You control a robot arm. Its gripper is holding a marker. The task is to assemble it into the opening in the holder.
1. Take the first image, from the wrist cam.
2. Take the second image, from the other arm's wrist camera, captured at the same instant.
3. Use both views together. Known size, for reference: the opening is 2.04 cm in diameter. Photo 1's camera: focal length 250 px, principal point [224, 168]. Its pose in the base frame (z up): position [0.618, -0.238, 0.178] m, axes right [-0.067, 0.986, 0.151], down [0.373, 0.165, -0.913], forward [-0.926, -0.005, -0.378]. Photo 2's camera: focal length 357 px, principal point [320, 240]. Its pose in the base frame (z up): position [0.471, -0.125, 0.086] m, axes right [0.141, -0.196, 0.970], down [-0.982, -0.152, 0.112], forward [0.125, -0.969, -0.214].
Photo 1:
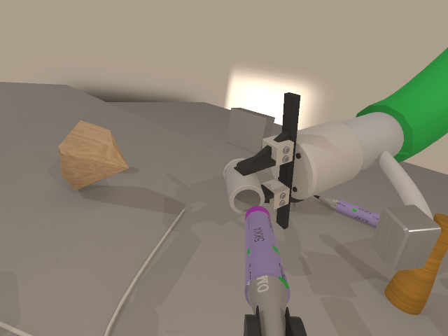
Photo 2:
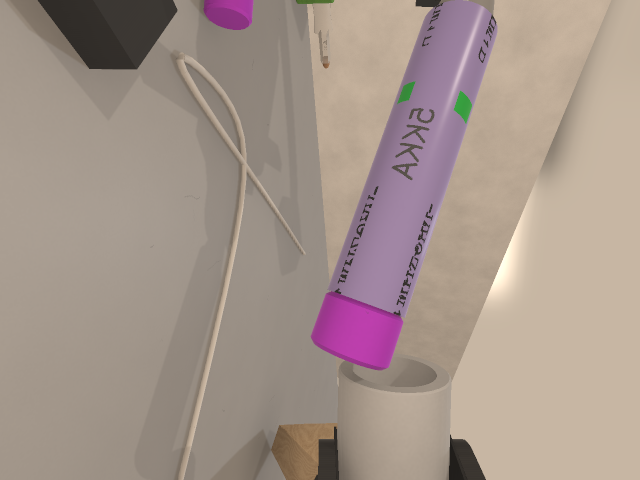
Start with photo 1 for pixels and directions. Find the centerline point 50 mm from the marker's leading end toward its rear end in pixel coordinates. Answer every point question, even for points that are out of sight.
[261, 250]

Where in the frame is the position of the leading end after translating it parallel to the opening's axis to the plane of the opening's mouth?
[256, 212]

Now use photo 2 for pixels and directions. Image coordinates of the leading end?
[347, 355]

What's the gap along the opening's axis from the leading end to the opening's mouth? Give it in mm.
5.7 mm

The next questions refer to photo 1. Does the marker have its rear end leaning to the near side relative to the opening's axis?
yes

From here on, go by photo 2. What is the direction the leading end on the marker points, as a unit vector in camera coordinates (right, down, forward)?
[-0.34, 0.93, -0.13]

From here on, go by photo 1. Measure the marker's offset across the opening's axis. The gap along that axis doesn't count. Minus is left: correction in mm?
-4.2 mm

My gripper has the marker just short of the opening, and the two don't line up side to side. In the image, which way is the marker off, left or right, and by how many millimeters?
Right, 4.2 mm

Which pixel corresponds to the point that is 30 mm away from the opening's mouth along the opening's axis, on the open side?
[254, 228]

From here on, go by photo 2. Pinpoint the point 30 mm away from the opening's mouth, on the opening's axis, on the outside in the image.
[396, 248]

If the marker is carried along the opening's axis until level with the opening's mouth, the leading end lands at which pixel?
[347, 379]

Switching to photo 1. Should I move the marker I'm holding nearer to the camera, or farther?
I should move it nearer.

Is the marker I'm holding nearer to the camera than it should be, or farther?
It's farther than it should be.

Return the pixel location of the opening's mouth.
[247, 200]

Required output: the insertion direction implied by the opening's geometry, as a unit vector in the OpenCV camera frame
[-0.07, -0.47, 0.88]

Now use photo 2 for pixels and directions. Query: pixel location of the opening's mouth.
[393, 369]

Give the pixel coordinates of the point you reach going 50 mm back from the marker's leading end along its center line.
[415, 156]

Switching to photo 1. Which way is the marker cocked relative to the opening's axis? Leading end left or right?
right

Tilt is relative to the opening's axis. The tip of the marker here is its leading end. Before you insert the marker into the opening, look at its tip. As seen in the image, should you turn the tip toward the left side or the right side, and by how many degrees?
The left side, 4 degrees

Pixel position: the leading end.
[257, 217]

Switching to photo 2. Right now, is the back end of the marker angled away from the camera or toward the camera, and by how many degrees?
Away from the camera, 11 degrees

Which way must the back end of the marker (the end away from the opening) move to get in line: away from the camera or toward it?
Toward it
